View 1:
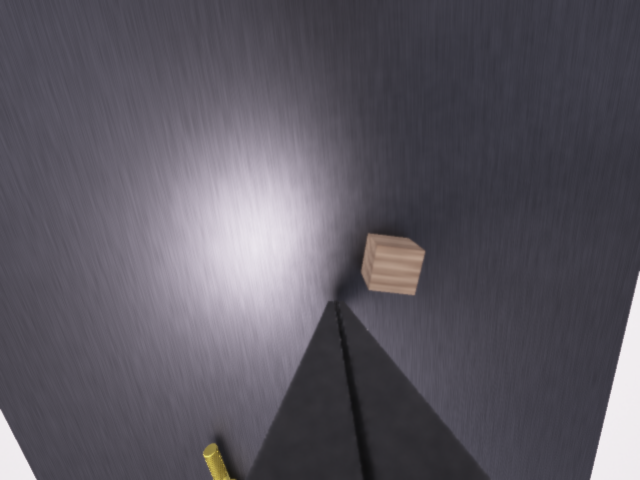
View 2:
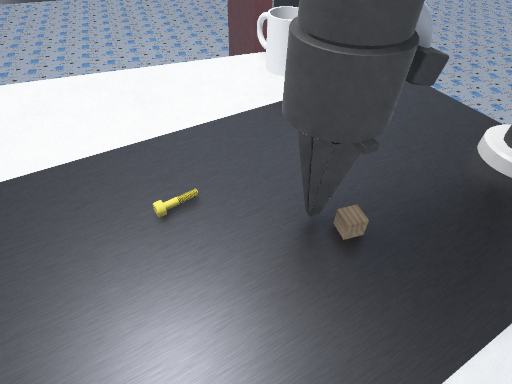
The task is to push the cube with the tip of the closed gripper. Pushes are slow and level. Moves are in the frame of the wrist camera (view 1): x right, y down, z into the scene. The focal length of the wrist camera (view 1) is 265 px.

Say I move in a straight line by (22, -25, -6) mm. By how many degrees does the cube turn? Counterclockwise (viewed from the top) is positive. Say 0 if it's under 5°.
-32
